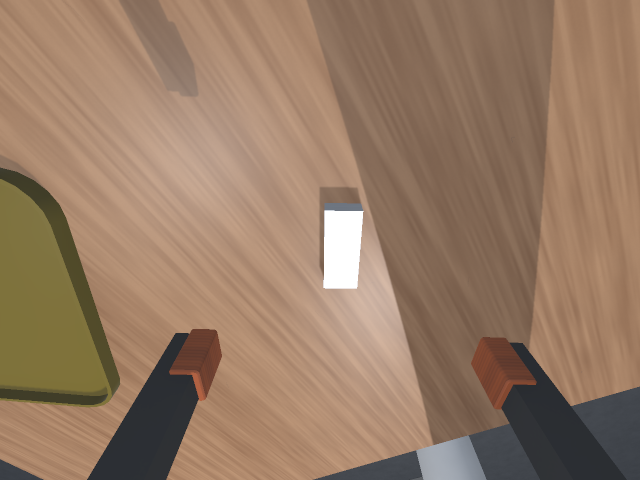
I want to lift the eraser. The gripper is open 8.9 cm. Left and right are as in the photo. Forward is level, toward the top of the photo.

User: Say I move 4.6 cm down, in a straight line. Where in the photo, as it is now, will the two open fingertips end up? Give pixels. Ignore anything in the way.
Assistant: (250, 268) and (431, 273)

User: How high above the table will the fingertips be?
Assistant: 4.6 cm

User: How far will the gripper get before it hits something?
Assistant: All the way
